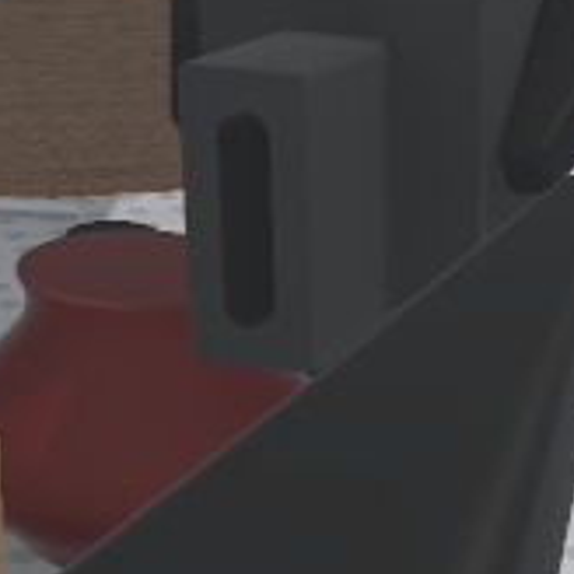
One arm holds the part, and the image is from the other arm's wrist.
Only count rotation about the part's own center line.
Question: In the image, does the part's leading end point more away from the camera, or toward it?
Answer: toward
